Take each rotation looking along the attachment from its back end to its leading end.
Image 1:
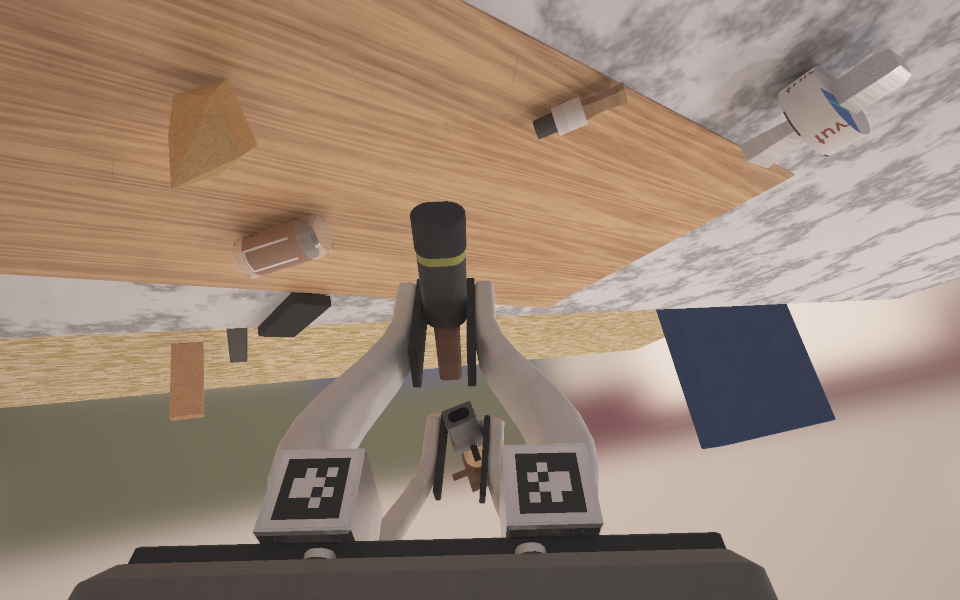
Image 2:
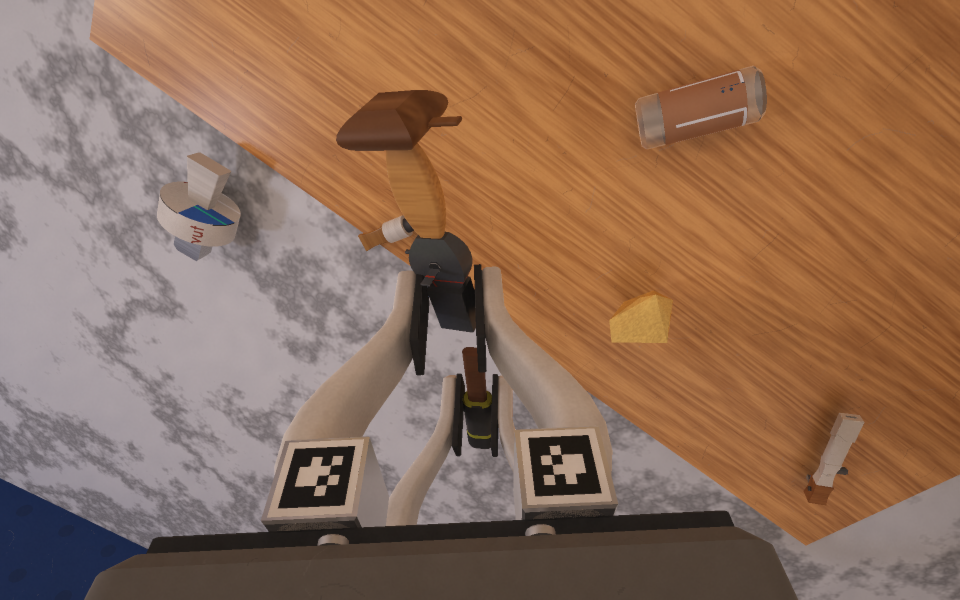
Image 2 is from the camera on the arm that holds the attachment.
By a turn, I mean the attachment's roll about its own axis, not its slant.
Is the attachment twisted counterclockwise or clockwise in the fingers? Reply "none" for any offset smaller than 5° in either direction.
Clockwise
